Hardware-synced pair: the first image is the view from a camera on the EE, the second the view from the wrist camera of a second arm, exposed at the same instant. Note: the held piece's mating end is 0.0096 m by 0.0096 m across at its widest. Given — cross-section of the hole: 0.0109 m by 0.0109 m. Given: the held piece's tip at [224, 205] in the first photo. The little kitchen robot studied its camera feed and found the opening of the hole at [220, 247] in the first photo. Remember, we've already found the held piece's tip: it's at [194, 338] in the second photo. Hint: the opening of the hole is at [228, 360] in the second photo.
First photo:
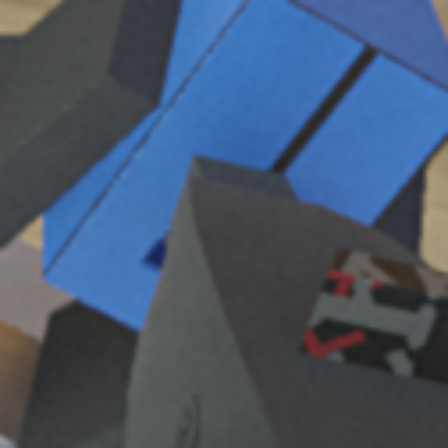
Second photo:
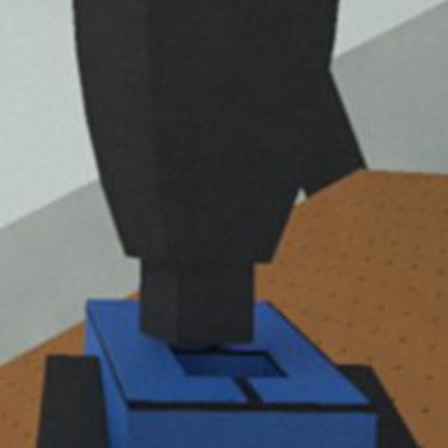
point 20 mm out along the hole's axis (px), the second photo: [236, 181]

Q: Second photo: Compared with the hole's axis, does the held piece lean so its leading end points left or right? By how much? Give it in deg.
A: right, 2°

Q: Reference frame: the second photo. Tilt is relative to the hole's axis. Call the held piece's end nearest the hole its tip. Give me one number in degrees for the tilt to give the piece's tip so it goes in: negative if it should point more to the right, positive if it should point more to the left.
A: +2°

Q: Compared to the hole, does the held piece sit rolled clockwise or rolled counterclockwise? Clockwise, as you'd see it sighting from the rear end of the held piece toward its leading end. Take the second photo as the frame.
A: counterclockwise

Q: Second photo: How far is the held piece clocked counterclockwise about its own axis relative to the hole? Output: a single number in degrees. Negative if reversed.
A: 16
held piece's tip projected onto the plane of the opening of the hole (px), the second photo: [194, 347]
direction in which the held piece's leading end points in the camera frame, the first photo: [-0.01, -0.36, 0.93]
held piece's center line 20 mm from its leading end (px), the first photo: [260, 294]

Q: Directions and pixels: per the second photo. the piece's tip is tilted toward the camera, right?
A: yes

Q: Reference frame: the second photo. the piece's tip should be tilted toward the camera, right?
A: no

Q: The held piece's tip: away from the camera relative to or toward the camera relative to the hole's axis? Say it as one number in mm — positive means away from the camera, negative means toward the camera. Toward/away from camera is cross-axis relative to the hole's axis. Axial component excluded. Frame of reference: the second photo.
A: 3.9

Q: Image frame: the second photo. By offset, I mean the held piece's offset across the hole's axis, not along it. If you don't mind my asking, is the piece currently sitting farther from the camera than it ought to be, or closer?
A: farther
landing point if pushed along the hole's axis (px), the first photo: [223, 200]
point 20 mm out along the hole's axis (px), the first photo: [237, 361]
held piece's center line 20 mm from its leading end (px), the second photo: [197, 165]
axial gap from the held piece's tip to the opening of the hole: 1.0 mm
